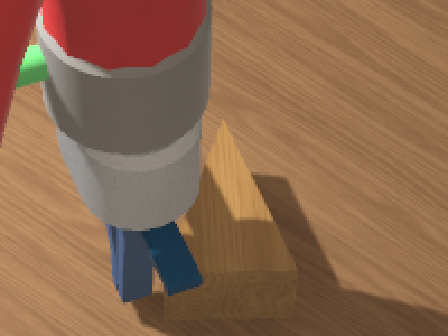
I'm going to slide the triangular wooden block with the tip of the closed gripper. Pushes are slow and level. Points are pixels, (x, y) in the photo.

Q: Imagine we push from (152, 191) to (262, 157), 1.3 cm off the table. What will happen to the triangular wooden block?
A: It slides, and turns clockwise by about 25° (seen from above).

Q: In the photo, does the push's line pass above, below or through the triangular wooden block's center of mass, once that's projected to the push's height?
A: Above it

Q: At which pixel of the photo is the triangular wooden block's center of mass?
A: (226, 243)

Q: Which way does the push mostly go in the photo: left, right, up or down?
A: right
